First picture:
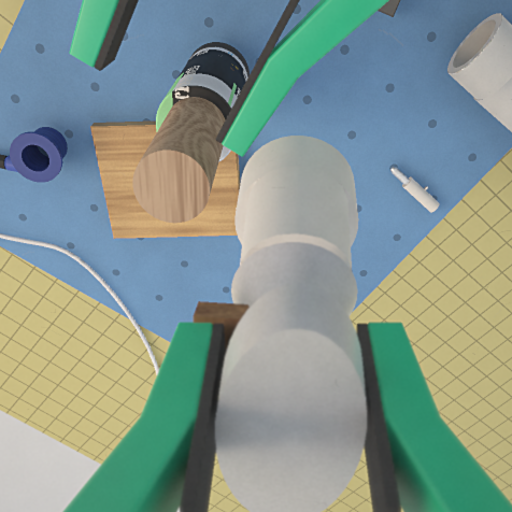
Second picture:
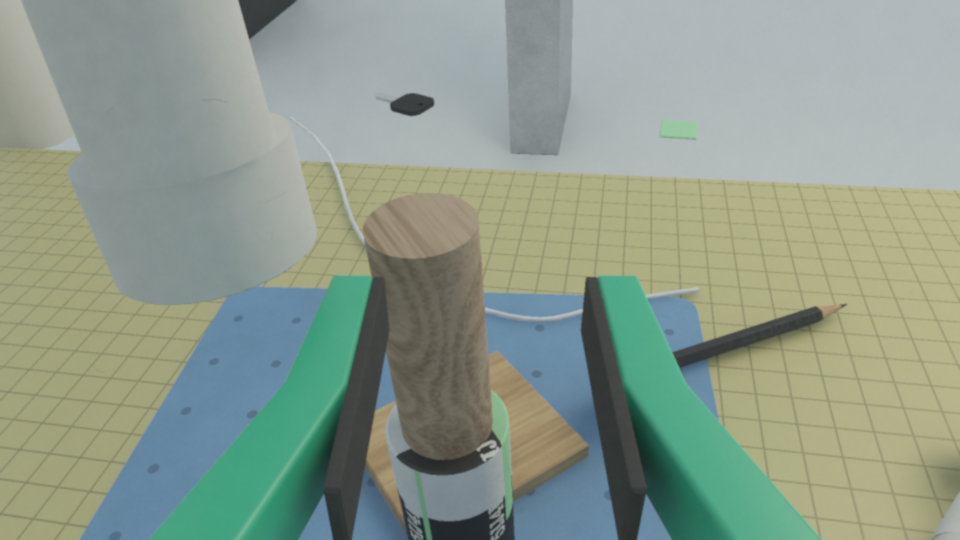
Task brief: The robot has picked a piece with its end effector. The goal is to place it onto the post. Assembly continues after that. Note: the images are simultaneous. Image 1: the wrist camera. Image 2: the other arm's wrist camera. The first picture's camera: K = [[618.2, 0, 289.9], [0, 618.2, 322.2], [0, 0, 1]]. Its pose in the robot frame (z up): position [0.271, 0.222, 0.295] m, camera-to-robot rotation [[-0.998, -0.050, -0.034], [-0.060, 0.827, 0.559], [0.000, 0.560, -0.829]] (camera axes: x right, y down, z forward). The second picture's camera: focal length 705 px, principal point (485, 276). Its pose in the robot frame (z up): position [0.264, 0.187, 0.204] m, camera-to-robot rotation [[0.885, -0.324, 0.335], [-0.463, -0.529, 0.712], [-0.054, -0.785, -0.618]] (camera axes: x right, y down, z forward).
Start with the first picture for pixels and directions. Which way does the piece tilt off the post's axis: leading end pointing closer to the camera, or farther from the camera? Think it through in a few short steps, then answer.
If it were straight, the piece would be seen about 22° from end-on
It's seen about 29° from end-on
Its rear end leans 29 - 22 = 7° farther from the camera, so its leading end points closer to the camera
Answer: Closer
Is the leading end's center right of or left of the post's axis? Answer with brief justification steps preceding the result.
Leading end at (297, 188), post at (171, 187)
Gap along the axis ≈ 10.6 mm
Pushed straight on, it lands at (297, 173)
Its miss has a component of 120.7 px right
Scale that way ≈ 3.71 px/mm
Offset = 120.7 / 3.71 = 32.5 mm
Answer: Right
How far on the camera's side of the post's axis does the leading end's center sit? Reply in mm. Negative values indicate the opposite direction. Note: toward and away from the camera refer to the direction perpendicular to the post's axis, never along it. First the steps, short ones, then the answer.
The first picture: leading end at (297, 188), post at (171, 187)
The second picture: leading end at (219, 251), post at (420, 223)
Let g be the gap along the axis, d the offset away from the first picture's camera, and s the offset to the right in the first picture
s ≈ 32.5 mm
In the first picture it looks -13.1 mm out along the axis: 0.41 g + 0.89 d - 0.21 s = -13.1
In the second picture it looks -0.5 mm out along the axis: 0.84 g + 0.54 d - 0.09 s = -0.5
Solving: g = 10.5 mm, d = -11.9 mm
Answer: 11.9
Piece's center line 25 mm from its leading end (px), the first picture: (295, 244)
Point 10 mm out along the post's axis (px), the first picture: (165, 202)
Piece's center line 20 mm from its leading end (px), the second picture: (175, 122)
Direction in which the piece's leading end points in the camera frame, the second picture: [0.10, 0.85, 0.51]
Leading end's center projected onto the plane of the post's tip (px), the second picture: (238, 306)
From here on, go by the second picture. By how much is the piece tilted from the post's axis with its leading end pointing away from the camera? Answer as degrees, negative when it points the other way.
-8
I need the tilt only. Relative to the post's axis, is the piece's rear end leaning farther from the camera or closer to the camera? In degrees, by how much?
8° farther
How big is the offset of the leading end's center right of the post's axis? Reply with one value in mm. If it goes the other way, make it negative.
-32.5
